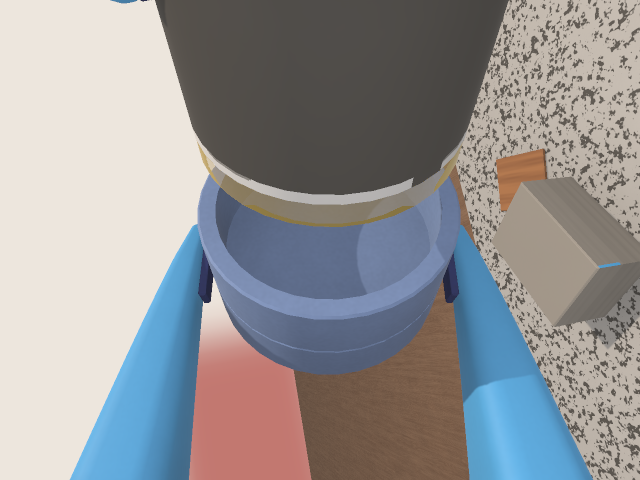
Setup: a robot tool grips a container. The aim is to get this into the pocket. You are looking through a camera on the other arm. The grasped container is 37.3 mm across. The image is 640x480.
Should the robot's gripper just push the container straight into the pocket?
Yes. It's lined up and straight, so push it straight in.
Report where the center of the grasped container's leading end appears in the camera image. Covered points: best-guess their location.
[329, 133]
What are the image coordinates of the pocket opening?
[328, 199]
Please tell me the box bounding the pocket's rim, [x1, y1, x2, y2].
[215, 124, 441, 299]
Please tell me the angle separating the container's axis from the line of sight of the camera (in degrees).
48
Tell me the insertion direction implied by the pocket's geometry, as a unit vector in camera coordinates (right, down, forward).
[0.01, 0.58, 0.81]
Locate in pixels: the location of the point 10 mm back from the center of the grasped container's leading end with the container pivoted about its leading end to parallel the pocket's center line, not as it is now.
[329, 74]
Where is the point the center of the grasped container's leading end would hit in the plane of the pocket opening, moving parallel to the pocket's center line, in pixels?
[328, 199]
